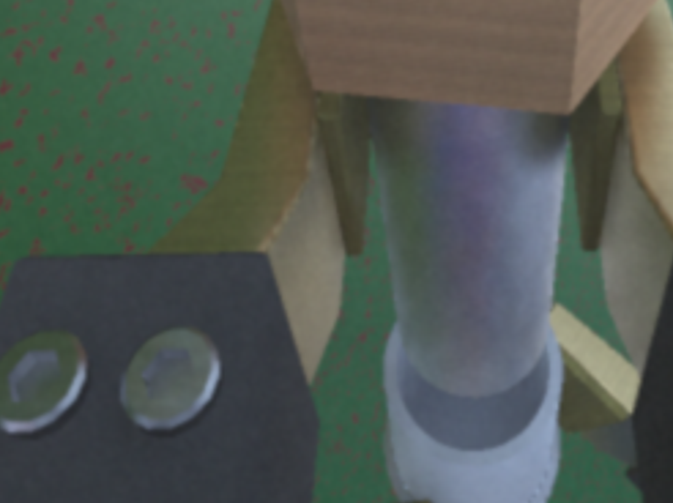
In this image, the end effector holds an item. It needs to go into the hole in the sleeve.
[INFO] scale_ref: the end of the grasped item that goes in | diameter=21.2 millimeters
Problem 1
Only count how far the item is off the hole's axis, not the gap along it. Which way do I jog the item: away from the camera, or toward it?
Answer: toward
